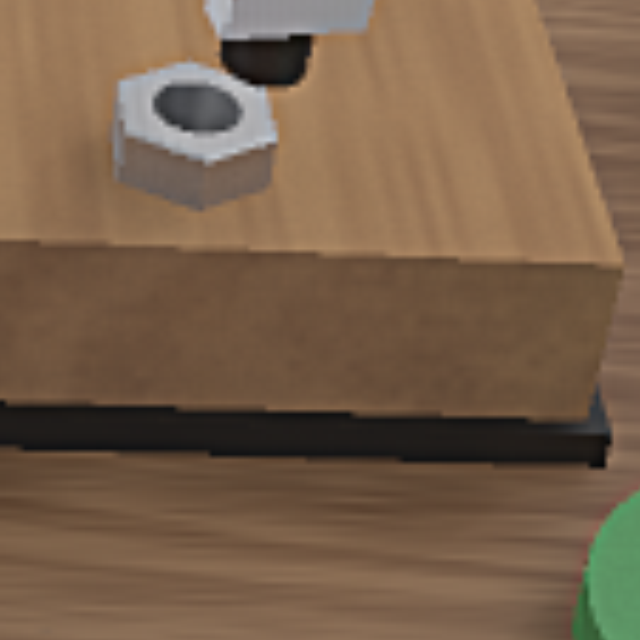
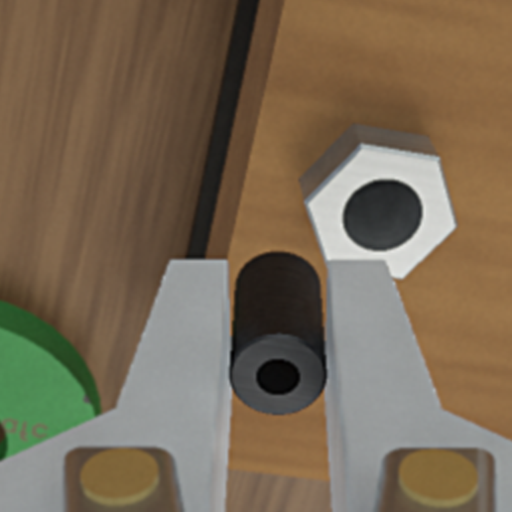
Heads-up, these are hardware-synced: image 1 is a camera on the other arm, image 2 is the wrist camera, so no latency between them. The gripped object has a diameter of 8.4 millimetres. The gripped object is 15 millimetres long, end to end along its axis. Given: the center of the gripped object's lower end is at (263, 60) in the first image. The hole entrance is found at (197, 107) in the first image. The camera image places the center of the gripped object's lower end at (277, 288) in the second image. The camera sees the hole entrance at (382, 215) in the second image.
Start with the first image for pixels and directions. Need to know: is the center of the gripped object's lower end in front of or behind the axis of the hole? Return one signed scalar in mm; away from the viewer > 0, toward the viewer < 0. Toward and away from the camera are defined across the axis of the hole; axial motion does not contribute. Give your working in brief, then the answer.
The first image: tip at (263, 60), hole at (197, 107)
The second image: tip at (277, 288), hole at (382, 215)
Let g be the gap along the axis, d the offset away from the first image's camera, and s the offset to the right in the first image
s ≈ 5.6 mm
In the first image it looks 5.3 mm out along the axis: 0.83 g + 0.55 d - 0.01 s = 5.3
In the second image it looks -12.0 mm across the axis (right is positive): 0.7 d - 0.71 s = -12.0
Solving: g = 14.0 mm, d = -11.5 mm
So: -11.5
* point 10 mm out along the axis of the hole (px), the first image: (210, 22)
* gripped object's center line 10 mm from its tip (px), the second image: (277, 345)
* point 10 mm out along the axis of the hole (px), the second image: (399, 259)
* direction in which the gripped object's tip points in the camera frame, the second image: [0.03, -0.48, 0.87]
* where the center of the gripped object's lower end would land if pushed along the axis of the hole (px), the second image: (266, 224)
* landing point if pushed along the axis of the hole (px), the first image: (243, 182)

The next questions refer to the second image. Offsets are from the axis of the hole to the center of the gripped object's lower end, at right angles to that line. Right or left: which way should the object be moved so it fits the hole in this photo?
right

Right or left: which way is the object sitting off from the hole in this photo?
left
